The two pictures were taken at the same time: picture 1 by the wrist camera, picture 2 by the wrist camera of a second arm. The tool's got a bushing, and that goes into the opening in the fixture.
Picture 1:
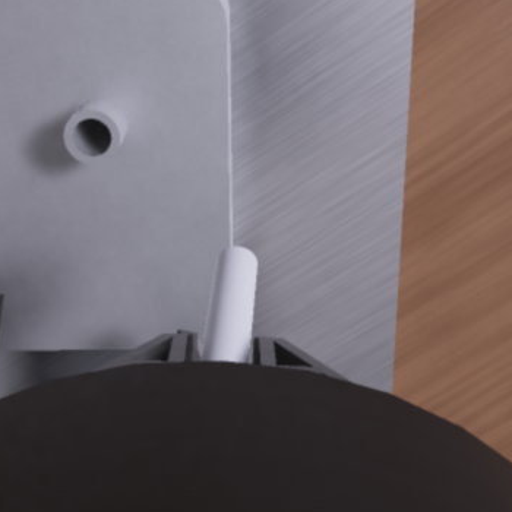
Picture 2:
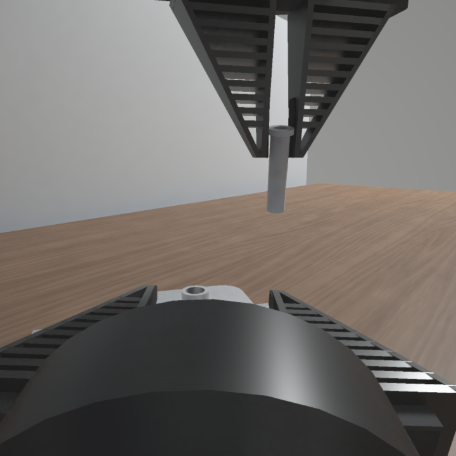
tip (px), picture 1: (236, 263)
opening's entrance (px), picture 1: (92, 137)
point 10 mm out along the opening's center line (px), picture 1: (83, 150)
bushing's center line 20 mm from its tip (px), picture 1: (226, 344)
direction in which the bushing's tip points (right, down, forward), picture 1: [0.06, -0.55, 0.83]
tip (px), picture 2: (275, 209)
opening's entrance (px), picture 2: (195, 290)
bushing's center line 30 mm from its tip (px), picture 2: (280, 132)
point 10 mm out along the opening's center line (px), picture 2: (194, 267)
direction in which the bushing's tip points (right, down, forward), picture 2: [0.00, 0.89, 0.45]
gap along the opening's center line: 35.3 mm
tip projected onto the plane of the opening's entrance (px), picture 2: (272, 294)
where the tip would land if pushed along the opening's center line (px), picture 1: (237, 197)
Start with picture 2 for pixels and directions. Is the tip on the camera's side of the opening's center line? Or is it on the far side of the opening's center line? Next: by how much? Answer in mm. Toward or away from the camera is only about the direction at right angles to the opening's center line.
camera's side, 4.1 mm
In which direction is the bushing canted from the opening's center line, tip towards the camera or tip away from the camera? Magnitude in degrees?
away, 15°
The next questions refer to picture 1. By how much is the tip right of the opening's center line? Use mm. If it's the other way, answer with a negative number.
32.5
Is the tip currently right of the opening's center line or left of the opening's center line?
right
